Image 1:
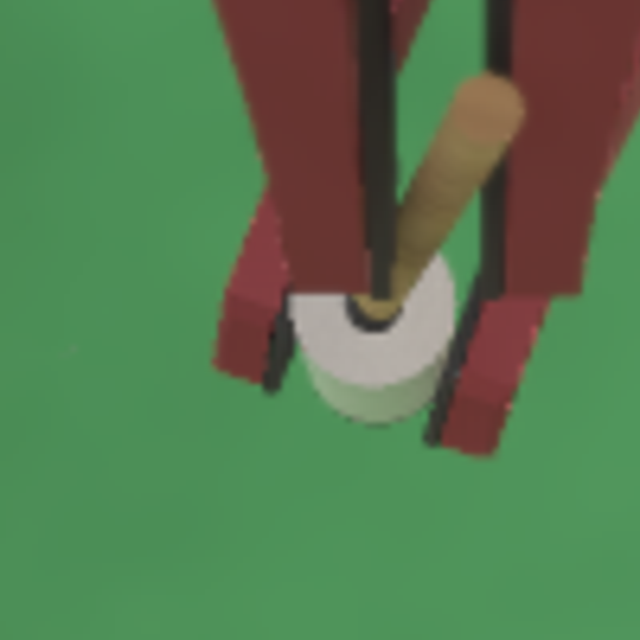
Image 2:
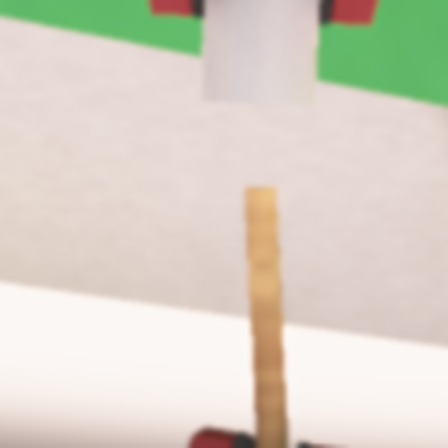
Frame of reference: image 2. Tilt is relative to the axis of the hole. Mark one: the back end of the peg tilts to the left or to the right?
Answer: right
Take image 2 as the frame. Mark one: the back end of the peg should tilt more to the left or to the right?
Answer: left
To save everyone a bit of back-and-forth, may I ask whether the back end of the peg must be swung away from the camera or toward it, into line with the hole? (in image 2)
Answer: Away
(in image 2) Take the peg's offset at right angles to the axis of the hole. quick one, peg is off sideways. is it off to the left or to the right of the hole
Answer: to the right
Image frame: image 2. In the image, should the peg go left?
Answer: Yes
